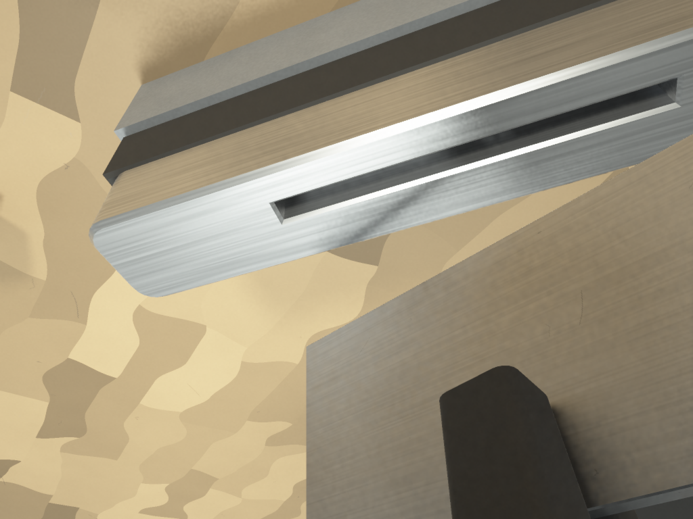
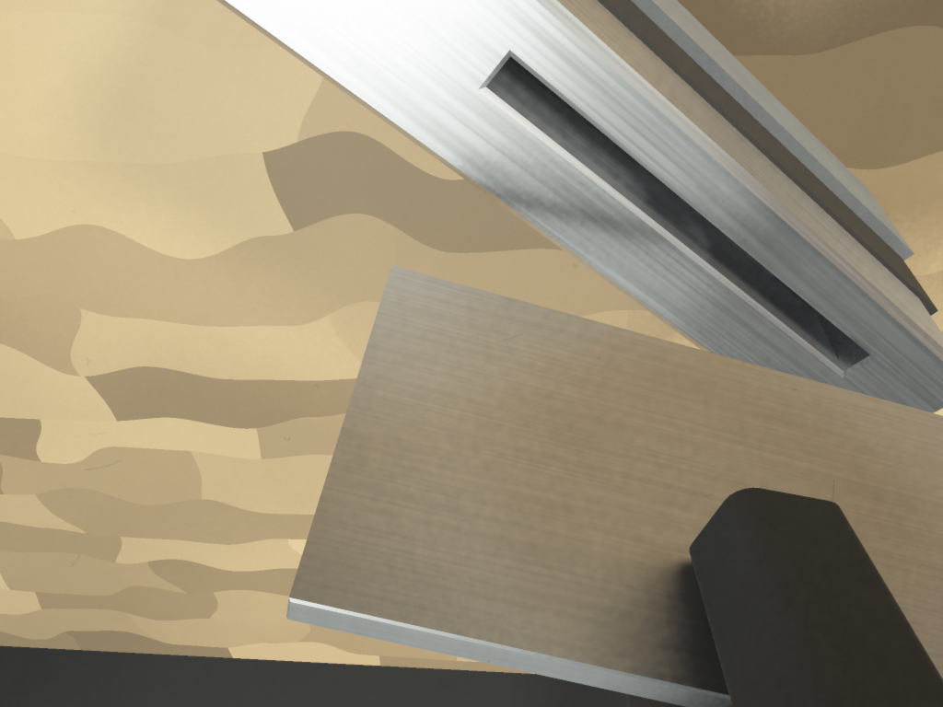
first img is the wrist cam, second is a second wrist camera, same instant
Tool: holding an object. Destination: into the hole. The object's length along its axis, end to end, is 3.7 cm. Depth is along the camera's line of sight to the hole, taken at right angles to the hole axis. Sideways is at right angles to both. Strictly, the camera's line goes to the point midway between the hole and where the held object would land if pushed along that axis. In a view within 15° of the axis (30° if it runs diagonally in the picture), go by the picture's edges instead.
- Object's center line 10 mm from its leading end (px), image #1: x=489, y=316
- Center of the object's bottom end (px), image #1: x=474, y=262
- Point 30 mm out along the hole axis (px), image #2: x=760, y=407
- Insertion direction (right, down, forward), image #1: [-0.02, -0.69, 0.73]
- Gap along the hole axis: 21 mm
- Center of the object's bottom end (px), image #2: x=691, y=359
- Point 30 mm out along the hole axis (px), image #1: x=502, y=280
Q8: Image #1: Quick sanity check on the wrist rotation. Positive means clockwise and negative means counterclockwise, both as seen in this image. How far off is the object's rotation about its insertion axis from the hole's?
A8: -23°
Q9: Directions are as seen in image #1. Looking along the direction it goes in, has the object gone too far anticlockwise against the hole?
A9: Yes
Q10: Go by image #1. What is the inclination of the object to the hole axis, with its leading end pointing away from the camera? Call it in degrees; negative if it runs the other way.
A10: -6
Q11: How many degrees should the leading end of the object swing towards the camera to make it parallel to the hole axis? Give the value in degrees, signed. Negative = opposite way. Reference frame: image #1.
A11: -6
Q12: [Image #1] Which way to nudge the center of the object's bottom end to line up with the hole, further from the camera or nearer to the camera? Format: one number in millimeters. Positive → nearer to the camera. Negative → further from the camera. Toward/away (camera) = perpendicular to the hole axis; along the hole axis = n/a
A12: +4
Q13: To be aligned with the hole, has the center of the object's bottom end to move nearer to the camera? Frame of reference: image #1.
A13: Yes
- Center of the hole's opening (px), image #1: x=461, y=157
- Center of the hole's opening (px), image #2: x=704, y=241
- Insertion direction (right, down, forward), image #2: [0.05, -0.68, 0.74]
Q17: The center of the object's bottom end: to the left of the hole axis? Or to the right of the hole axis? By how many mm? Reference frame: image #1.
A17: 3 mm left
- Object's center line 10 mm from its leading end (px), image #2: x=699, y=430
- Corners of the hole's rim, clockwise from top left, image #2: x=510, y=58, x=871, y=357, x=844, y=374, x=485, y=89
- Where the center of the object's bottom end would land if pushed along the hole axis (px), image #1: x=451, y=182
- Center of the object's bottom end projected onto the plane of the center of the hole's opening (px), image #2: x=663, y=252
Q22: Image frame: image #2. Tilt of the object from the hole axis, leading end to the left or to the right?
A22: Right
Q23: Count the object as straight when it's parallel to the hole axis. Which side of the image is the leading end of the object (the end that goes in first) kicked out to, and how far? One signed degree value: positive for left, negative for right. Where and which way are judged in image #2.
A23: -6°
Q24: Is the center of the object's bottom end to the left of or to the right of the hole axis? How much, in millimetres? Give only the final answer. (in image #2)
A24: 5 mm left
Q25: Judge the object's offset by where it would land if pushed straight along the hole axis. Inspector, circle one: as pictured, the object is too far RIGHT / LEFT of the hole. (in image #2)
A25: Left
